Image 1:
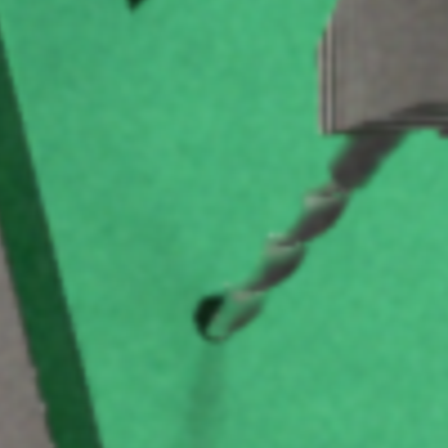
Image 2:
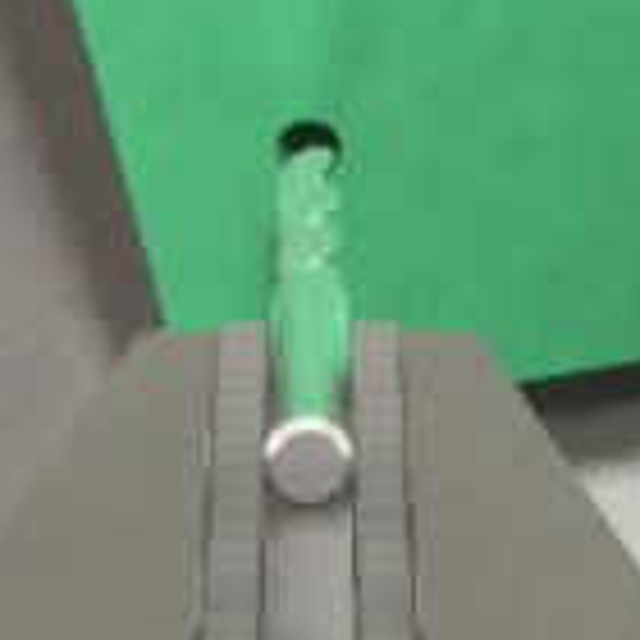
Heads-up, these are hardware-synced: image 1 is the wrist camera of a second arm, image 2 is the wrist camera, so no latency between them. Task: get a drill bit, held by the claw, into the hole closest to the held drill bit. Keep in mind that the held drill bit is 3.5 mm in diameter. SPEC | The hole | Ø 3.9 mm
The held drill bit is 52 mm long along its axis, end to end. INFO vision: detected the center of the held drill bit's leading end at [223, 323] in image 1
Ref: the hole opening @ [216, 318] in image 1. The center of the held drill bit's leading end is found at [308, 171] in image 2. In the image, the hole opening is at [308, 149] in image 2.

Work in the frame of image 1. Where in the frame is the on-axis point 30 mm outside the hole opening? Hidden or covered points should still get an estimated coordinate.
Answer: [351, 299]

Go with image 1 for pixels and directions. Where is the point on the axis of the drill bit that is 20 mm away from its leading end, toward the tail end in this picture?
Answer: [309, 218]

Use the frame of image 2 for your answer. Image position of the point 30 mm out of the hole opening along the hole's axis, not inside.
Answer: [293, 491]

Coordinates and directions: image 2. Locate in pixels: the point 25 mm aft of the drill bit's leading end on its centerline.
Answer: [308, 284]

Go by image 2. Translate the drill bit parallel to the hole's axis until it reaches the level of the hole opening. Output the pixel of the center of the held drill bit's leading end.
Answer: [309, 155]

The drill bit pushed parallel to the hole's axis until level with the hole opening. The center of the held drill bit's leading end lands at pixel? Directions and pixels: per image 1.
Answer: [216, 324]

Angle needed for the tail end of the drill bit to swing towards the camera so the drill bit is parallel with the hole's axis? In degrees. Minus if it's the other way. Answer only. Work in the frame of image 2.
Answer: -20

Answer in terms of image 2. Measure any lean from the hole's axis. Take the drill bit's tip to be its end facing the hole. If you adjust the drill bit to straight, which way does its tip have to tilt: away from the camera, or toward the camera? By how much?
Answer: Toward the camera, 20 degrees
